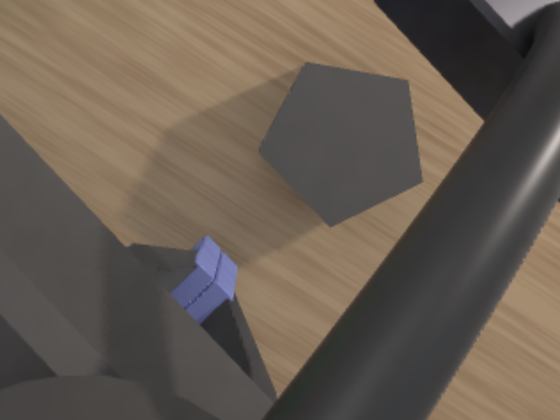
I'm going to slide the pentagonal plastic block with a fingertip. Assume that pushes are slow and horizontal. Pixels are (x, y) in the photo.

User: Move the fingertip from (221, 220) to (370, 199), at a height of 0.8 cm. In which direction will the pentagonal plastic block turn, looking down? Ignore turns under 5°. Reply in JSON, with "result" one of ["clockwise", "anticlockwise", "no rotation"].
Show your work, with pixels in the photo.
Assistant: In the photo, it goes mostly right.
The center of mass is at (341, 138).
The push's line passes below the center of mass.
Pushing right, below the center of mass, turns it counterclockwise.
Answer: {"result": "anticlockwise"}
